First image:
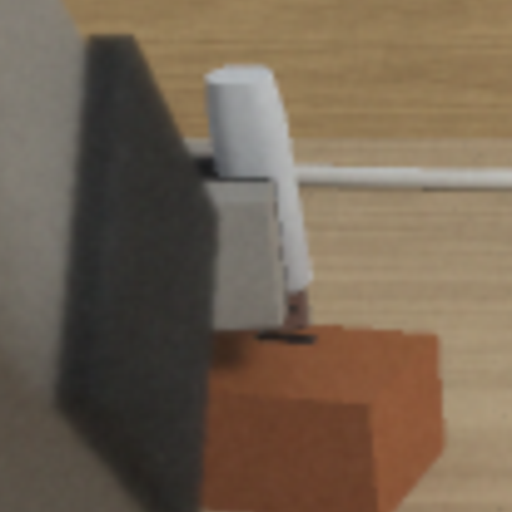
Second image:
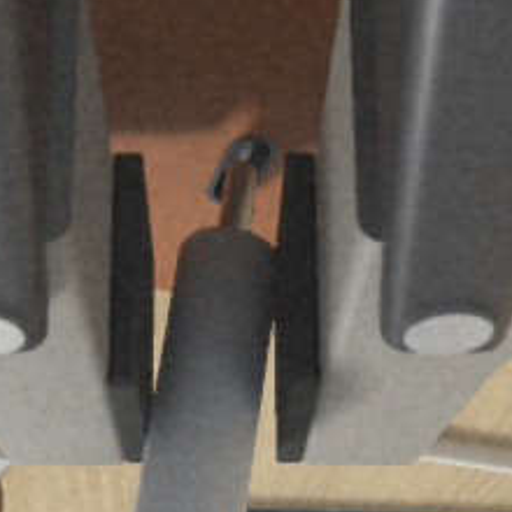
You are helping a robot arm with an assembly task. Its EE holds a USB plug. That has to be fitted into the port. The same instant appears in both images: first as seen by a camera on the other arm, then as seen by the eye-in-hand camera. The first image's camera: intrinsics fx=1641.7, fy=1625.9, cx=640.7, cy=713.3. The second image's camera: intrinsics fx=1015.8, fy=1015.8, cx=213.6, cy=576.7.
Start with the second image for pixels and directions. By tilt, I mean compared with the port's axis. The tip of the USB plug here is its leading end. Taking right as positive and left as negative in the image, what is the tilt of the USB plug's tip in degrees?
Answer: 8°
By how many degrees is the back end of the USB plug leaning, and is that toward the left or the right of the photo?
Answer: 8°, toward the left.
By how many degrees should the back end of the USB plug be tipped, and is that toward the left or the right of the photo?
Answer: 8°, toward the right.
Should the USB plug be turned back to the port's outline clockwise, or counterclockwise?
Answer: clockwise
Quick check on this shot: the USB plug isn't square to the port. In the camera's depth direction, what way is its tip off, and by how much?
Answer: Away from the camera, 3°
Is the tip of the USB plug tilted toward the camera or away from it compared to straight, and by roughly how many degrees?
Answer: Away from the camera, 3°
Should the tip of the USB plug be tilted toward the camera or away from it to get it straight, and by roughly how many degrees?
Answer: Toward the camera, 3°
